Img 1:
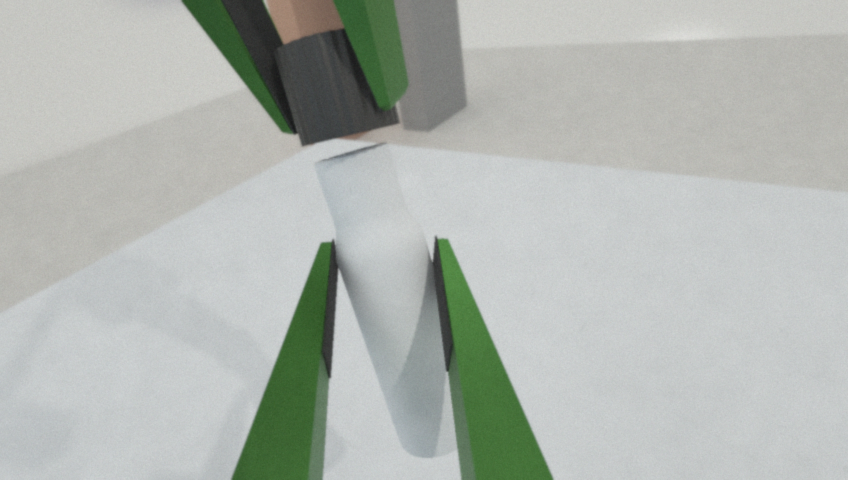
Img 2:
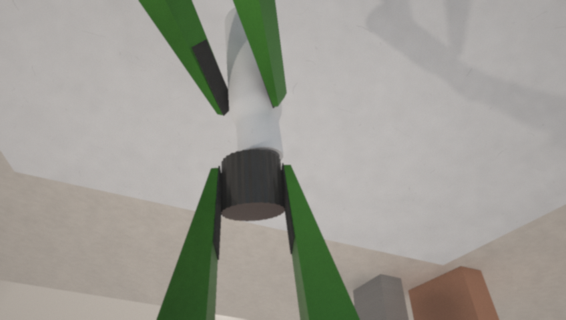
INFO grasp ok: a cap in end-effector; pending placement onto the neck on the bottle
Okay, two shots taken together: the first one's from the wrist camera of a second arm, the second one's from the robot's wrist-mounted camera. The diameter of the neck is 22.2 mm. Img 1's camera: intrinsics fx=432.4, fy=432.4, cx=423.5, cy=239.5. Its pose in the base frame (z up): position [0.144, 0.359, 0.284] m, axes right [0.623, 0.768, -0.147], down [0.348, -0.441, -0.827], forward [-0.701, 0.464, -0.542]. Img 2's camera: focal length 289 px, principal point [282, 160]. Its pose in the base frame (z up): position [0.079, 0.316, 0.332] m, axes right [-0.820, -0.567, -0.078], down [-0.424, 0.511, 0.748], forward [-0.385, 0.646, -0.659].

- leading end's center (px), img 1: [351, 135]
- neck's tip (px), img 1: [350, 152]
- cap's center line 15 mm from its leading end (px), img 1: [336, 78]
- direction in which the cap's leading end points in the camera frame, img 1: [0.22, 0.94, 0.27]
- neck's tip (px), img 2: [261, 158]
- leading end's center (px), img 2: [251, 163]
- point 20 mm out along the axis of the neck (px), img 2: [265, 196]
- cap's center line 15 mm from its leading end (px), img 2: [252, 193]
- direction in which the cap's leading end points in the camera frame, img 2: [-0.09, -0.89, 0.44]
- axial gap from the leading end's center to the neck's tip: 4.5 mm
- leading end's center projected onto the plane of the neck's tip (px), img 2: [250, 154]
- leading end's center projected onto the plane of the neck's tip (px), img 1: [356, 151]

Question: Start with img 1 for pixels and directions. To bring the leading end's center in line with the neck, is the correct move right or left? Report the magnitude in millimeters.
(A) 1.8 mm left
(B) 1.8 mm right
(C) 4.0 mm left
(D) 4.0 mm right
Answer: A

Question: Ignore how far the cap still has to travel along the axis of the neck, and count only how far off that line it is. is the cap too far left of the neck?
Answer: no

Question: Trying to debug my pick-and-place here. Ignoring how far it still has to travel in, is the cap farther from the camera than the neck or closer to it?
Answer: Closer

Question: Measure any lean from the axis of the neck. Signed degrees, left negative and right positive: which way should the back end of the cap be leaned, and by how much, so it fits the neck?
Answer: -3°
